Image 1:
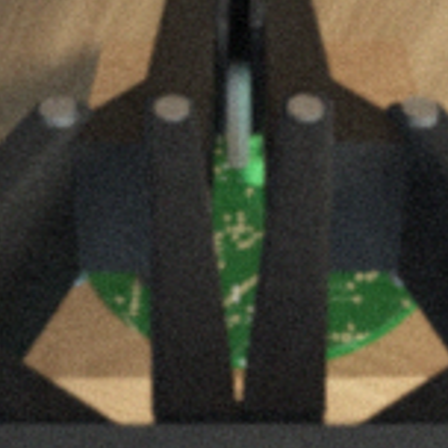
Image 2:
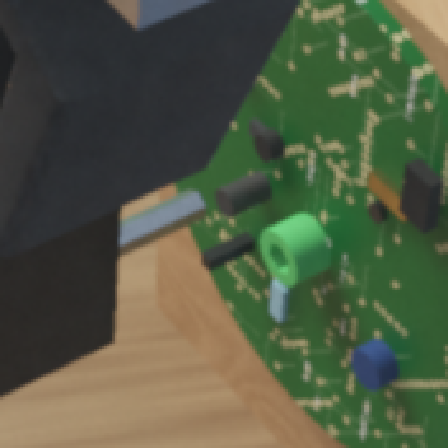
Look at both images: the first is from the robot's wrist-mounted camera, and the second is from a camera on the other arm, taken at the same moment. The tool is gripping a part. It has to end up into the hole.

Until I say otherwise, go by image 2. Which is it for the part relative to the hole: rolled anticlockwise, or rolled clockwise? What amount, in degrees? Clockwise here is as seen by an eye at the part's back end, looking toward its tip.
Can't tell exactly from this view: probably between 14° clockwise and 22° anticlockwise. I'd look again from closer, or from another side.
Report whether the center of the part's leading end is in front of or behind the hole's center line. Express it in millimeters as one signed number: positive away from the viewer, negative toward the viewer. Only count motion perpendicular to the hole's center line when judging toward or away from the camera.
-22
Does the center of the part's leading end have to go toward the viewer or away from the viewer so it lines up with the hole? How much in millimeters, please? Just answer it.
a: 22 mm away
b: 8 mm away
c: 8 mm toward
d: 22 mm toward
a
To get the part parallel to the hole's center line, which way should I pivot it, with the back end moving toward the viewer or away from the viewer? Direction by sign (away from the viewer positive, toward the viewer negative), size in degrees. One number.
0
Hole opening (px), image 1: (257, 149)
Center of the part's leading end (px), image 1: (238, 162)
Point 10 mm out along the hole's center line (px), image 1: (257, 113)
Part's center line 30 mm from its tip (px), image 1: (238, 32)
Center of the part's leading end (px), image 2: (198, 203)
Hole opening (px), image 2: (278, 258)
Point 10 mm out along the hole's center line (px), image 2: (222, 285)
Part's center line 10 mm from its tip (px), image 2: (135, 232)
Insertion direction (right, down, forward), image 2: [0.83, -0.39, 0.40]
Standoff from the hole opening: 18 mm
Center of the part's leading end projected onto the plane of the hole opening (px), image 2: (308, 152)
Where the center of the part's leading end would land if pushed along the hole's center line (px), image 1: (238, 232)
